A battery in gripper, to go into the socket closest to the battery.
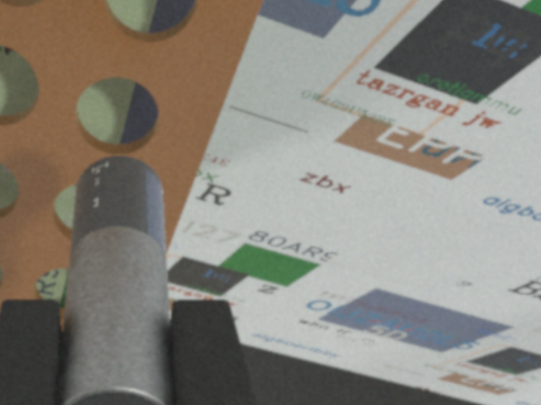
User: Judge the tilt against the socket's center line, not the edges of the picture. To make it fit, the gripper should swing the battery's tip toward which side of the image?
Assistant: Right
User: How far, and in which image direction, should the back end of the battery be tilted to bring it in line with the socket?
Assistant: 2° to the left
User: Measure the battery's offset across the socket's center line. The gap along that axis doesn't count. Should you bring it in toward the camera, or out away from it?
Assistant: Out away from it
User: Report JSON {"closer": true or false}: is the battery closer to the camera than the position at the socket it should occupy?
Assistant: {"closer": true}
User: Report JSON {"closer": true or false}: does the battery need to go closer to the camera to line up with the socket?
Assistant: {"closer": false}
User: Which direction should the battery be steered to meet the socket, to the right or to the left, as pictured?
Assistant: It should be steered to the left.
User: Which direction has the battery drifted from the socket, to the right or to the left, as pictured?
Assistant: It has drifted to the right.
